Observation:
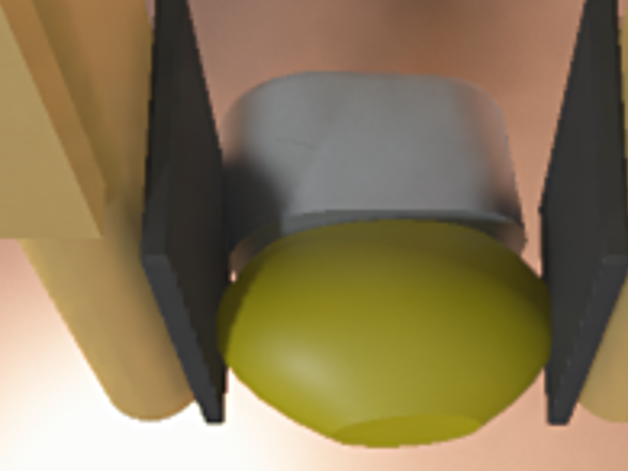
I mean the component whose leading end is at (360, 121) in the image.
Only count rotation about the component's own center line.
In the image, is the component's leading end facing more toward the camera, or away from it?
away

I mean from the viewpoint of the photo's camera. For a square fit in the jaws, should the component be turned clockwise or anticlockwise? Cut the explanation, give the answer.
anticlockwise

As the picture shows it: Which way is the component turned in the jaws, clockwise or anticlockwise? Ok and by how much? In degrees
clockwise, 15 degrees
